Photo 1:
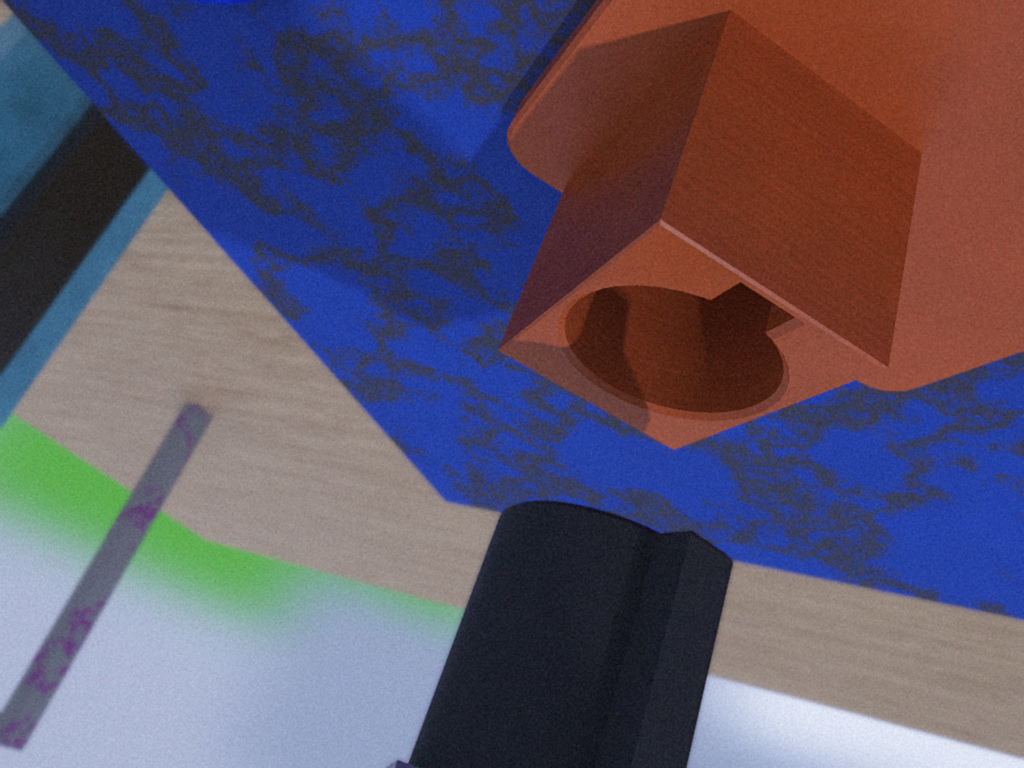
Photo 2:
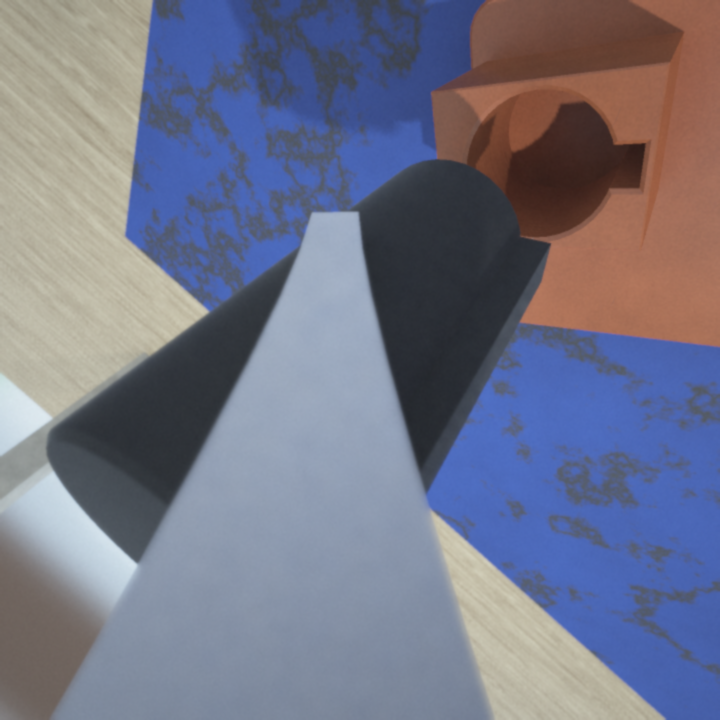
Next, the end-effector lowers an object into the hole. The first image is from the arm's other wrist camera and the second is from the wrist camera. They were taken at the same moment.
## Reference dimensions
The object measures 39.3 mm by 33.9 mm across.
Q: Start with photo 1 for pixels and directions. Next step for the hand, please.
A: Roll the object 11° anticlockwise, as seen from its rear end. Move the object 1.1 mm to the right and 12.7 mm nearer to the camera. Then slide it straight in.
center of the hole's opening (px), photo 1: (668, 359)
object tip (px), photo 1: (603, 548)
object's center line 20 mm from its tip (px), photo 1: (565, 675)
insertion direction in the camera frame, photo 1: [0.33, -0.83, 0.44]
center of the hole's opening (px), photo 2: (534, 171)
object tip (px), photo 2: (444, 237)
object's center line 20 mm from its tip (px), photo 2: (404, 280)
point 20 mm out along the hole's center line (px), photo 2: (509, 201)
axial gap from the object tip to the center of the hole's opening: 28.3 mm
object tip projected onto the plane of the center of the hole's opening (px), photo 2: (486, 191)
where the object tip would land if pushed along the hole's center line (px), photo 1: (650, 395)

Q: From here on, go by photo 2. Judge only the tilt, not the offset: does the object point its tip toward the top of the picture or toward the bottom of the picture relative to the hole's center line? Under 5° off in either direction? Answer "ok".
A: ok

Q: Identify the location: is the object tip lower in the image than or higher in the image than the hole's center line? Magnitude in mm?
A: 7.3 mm lower

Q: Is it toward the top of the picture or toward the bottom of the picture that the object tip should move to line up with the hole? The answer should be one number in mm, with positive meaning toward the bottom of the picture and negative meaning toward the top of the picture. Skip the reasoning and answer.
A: -7.3
